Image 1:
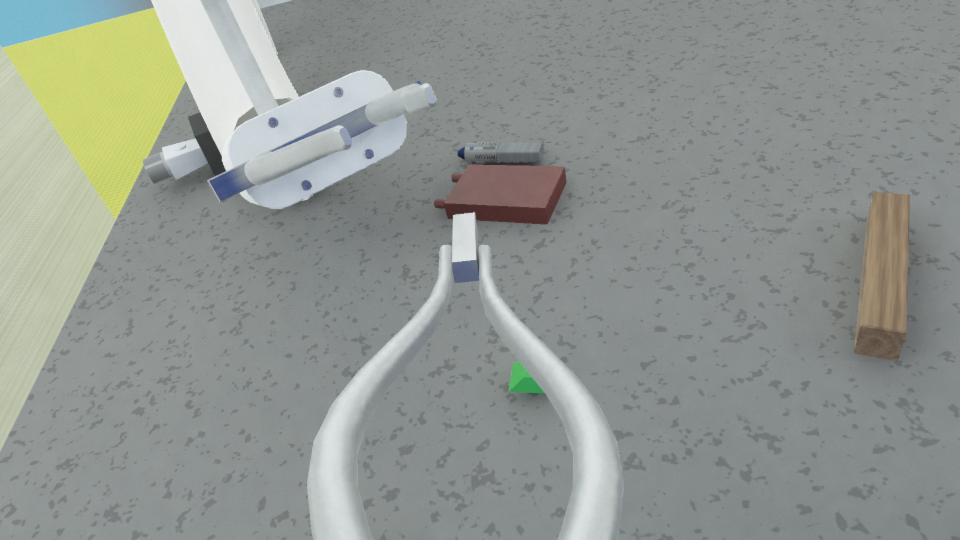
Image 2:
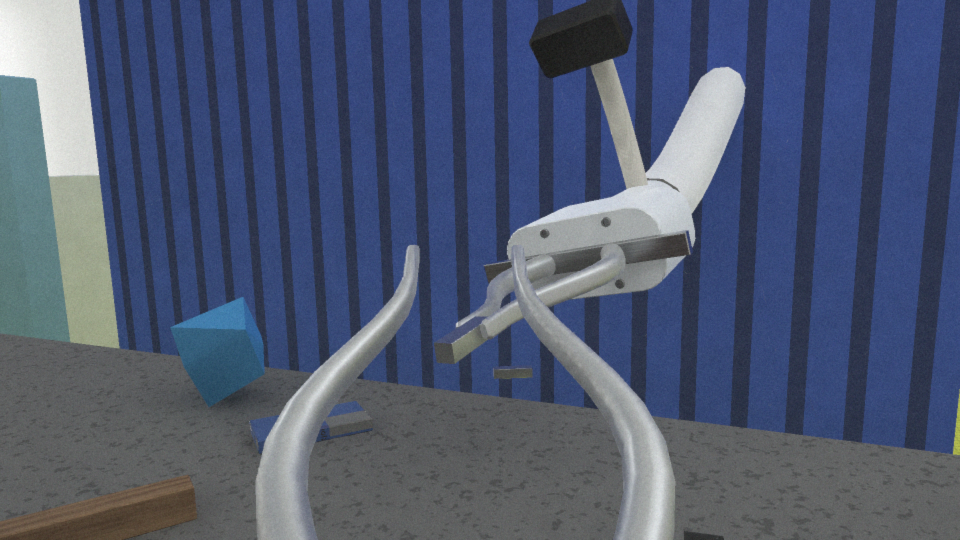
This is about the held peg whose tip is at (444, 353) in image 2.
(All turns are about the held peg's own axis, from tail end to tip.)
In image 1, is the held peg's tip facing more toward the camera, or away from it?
Away
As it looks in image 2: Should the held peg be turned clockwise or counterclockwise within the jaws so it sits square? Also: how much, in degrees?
Counterclockwise, 7 deg
